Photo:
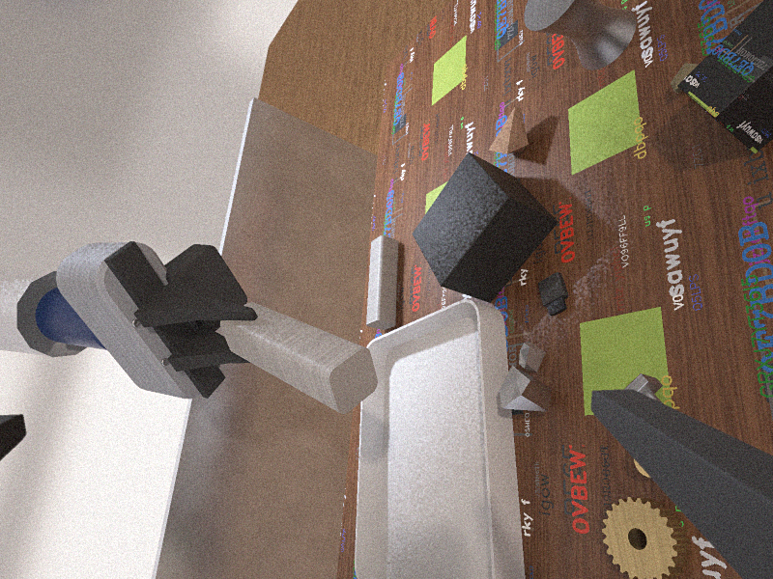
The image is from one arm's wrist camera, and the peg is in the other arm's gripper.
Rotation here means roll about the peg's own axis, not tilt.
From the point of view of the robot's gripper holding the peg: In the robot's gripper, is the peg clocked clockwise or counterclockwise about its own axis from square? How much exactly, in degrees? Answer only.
counterclockwise, 9°
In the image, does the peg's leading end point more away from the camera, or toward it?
toward
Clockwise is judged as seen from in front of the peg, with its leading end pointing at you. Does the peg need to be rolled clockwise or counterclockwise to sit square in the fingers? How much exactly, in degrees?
counterclockwise, 9°
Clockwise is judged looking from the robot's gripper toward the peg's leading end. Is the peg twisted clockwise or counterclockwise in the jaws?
counterclockwise
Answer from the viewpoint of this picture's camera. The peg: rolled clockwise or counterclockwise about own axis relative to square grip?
clockwise
